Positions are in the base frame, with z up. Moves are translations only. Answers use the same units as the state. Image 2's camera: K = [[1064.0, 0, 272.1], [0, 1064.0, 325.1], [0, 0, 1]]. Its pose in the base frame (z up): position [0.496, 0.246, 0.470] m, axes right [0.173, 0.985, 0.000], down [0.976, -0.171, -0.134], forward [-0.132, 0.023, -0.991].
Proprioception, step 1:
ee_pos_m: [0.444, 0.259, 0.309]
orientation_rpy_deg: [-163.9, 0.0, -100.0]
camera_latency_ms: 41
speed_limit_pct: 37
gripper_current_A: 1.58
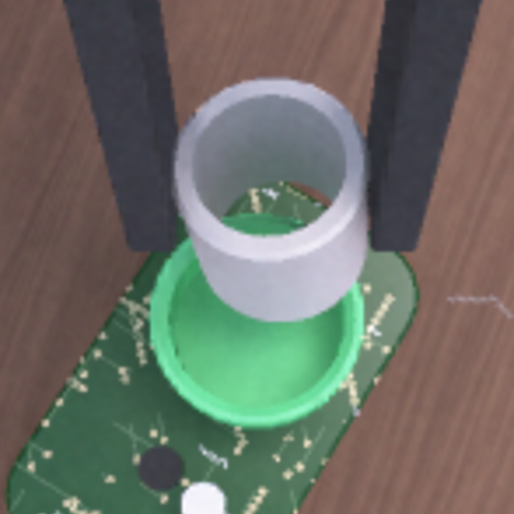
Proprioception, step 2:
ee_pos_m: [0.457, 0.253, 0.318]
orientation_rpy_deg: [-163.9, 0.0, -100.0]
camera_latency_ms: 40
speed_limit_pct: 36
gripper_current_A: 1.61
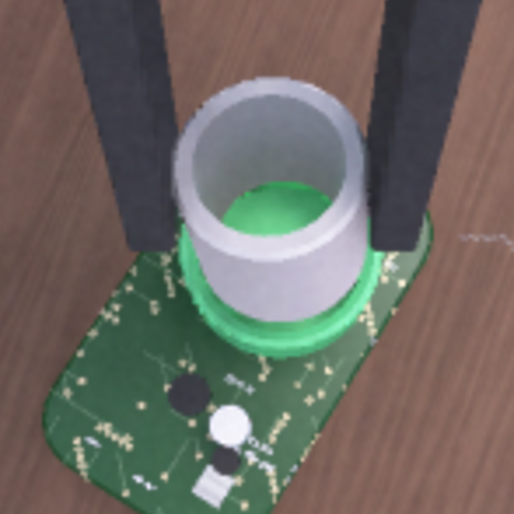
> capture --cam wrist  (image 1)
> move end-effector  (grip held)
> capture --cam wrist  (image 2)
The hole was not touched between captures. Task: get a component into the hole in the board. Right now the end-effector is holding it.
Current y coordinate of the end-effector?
0.253 m
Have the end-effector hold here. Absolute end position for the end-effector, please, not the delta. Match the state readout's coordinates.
[0.457, 0.253, 0.318]
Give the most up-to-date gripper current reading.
1.61 A
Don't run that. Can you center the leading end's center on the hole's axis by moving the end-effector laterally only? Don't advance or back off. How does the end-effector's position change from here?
[-0.002, 0.000, 0.000]
